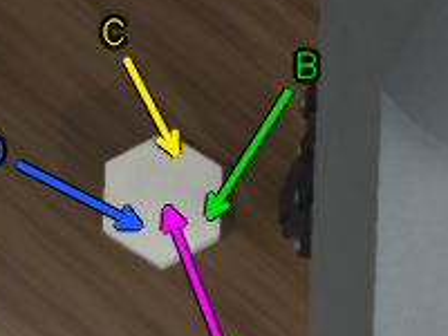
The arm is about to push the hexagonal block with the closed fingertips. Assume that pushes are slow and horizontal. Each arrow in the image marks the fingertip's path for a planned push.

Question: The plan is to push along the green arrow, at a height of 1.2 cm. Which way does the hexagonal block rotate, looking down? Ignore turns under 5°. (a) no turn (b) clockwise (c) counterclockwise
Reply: b
